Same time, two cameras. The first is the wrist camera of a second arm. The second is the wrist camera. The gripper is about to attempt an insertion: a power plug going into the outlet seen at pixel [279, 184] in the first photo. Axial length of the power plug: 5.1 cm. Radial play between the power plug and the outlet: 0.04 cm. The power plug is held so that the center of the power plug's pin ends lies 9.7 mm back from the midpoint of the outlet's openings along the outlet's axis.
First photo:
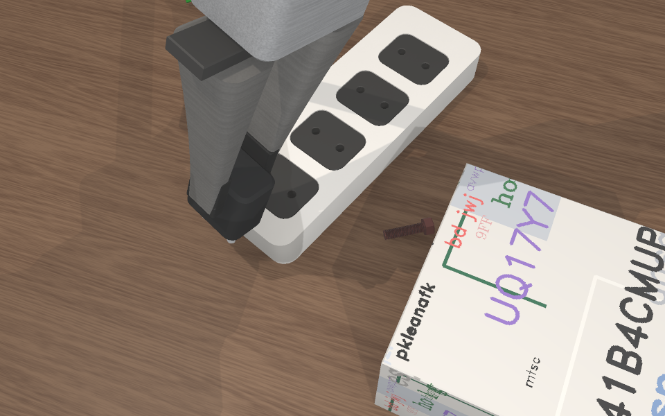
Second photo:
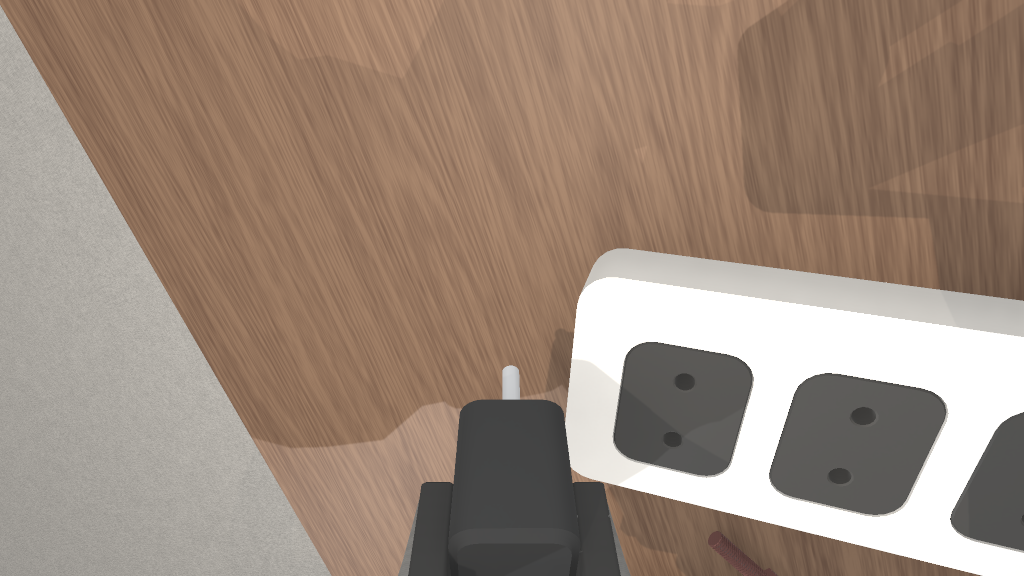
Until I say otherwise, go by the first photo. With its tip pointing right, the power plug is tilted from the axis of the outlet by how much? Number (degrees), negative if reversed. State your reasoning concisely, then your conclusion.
Tip at (218, 228)
50 mm back along its center line: (236, 169)
If it were straight, that would be at (198, 176)
The difference has a component of 38.5 px right
At about 2.21 px/mm, that's 38.5 / 2.21 = 17.4 mm
Its tail end leans asin(17.4 / 50) = 20° that way, so its tip points left
=> -20
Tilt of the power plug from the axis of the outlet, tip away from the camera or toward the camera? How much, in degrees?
toward, 1°
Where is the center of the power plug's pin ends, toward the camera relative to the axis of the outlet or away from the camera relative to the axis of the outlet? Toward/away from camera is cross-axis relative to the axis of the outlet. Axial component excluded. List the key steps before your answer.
The first photo: tip at (218, 228), outlet at (279, 184)
The second photo: tip at (510, 396), outlet at (678, 412)
Let g be the gap along the axis, d the offset away from the first photo's camera, and s the offset to the right in the first photo
s ≈ -38.0 mm
In the first photo it looks -17.0 mm out along the axis: 0.54 g + 0.84 d + 0.09 s = -17.0
In the second photo it looks -0.4 mm out along the axis: 0.58 g - 0.62 d + 0.53 s = -0.4
Solving: g = 9.9 mm, d = -22.5 mm
=> toward
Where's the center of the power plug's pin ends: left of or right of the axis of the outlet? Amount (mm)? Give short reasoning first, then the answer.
Tip at (218, 228), outlet at (279, 184)
Gap along the axis ≈ 9.7 mm
Pushed straight in, it lands at (221, 236)
Its miss has a component of 69.4 px left
Scale that way ≈ 1.83 px/mm
Offset = 69.4 / 1.83 = 37.9 mm
=> left, 37.9 mm
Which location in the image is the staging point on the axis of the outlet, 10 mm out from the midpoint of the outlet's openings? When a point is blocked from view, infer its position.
(277, 175)
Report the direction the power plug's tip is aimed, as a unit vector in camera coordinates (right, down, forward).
[-0.31, 0.57, 0.76]
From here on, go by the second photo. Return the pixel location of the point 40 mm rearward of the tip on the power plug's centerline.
(512, 535)
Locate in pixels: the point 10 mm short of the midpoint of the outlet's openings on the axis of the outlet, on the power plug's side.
(677, 435)
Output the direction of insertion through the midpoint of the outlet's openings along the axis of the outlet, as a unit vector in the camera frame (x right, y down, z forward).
[0.30, -0.39, 0.87]
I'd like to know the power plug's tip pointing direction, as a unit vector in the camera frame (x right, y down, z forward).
[-0.01, -0.57, 0.82]
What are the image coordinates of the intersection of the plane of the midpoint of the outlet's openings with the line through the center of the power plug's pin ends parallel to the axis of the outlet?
(520, 377)
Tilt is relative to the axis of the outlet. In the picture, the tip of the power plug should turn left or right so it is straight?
right
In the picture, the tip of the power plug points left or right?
left
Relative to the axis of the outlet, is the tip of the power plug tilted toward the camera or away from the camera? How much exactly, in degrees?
toward, 8°
